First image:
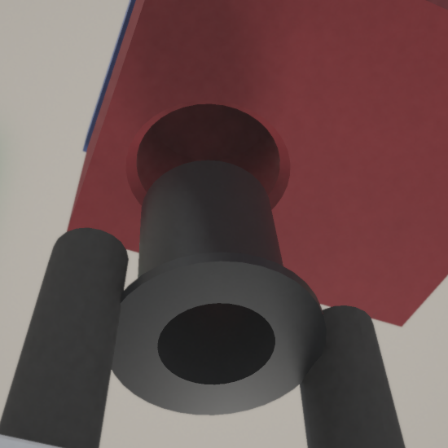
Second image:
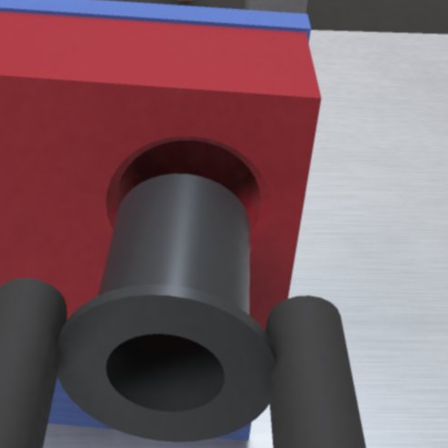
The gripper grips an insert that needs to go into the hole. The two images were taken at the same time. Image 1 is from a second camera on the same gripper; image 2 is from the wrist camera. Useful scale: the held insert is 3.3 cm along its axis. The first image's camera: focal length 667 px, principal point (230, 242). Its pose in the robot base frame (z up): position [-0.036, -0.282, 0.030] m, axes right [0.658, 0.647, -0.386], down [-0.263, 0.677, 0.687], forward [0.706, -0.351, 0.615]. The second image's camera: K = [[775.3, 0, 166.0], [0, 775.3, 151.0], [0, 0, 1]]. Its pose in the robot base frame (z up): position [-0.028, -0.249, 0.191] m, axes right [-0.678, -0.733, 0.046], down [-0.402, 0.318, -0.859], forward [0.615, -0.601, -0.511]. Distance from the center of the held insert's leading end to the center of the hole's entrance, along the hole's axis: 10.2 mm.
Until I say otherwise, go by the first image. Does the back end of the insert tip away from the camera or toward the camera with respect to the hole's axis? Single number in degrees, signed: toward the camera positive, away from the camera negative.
4
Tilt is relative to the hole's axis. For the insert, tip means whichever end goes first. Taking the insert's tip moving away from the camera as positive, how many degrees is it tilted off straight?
4°
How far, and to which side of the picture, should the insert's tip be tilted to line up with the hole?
3° to the right
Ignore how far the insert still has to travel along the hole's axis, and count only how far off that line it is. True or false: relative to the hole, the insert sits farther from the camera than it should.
True
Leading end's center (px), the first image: (206, 216)
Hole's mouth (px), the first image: (208, 172)
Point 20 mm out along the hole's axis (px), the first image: (207, 240)
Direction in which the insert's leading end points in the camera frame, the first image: [-0.07, -0.62, 0.78]
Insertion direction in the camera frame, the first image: [-0.02, -0.67, 0.74]
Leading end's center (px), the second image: (182, 227)
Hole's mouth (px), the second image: (188, 208)
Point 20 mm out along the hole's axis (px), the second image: (183, 273)
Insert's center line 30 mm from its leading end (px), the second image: (167, 356)
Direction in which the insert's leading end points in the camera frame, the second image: [0.10, -0.58, 0.81]
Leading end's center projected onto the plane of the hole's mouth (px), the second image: (185, 196)
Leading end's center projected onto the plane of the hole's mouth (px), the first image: (206, 183)
